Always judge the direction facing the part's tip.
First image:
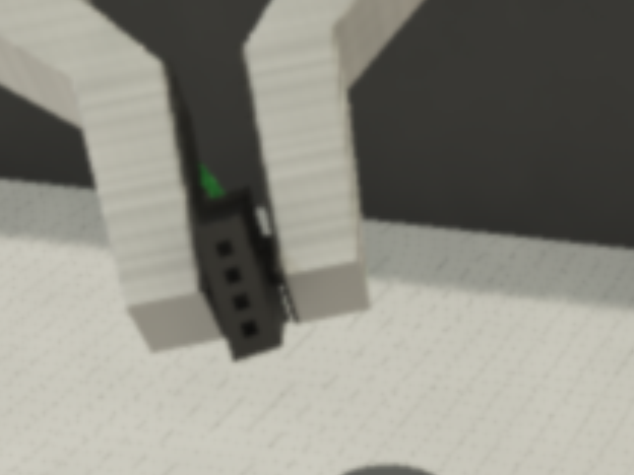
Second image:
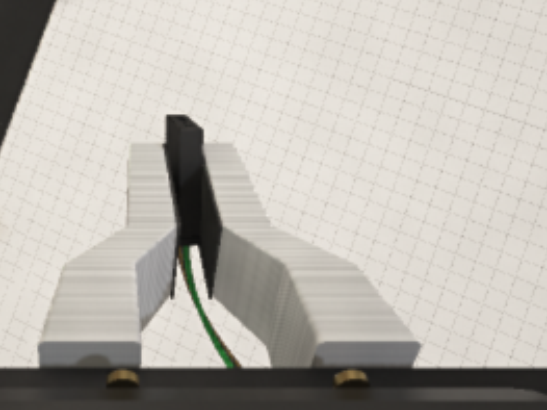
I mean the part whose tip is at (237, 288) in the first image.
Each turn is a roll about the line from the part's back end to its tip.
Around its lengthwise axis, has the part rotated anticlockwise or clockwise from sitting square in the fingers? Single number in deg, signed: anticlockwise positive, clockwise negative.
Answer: 6
